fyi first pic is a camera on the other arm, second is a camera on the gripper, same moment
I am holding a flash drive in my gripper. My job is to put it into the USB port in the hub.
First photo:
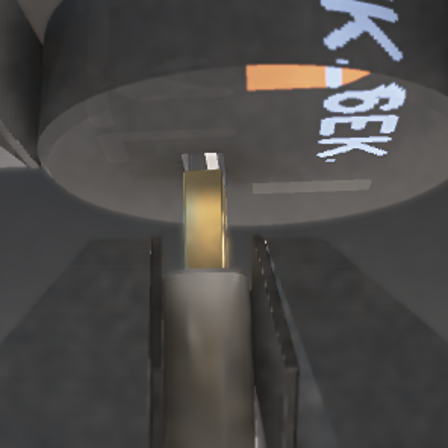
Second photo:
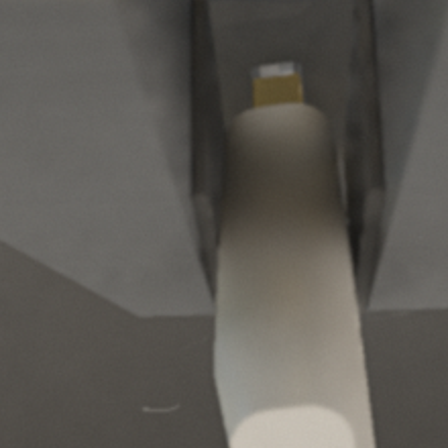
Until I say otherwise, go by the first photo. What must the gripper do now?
It's lined up and straight, so guide it straight in.
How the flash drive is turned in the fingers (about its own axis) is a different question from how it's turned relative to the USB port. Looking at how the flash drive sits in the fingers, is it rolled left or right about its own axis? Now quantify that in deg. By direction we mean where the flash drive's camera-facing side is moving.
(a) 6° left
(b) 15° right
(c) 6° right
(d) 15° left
a
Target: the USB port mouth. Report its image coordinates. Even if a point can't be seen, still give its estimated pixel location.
(205, 170)
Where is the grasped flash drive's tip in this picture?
(205, 185)
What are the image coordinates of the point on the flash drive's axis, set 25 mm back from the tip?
(210, 403)
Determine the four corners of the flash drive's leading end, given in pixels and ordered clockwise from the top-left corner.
(182, 169), (221, 168), (226, 199), (190, 200)
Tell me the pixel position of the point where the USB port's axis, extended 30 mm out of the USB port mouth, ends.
(210, 434)
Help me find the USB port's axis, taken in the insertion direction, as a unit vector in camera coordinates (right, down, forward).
[-0.01, -0.91, 0.42]
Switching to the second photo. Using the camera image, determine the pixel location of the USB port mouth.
(284, 120)
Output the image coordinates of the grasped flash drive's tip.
(284, 129)
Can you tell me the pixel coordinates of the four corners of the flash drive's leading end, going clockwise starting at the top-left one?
(252, 77), (299, 71), (315, 178), (270, 184)
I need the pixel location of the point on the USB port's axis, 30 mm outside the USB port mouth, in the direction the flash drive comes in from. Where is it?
(290, 293)
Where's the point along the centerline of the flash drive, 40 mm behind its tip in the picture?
(297, 393)
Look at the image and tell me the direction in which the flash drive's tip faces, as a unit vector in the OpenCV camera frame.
[0.03, -0.48, 0.88]
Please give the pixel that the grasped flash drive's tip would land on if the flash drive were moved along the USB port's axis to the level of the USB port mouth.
(284, 120)
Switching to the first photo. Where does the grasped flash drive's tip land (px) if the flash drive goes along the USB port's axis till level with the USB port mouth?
(205, 170)
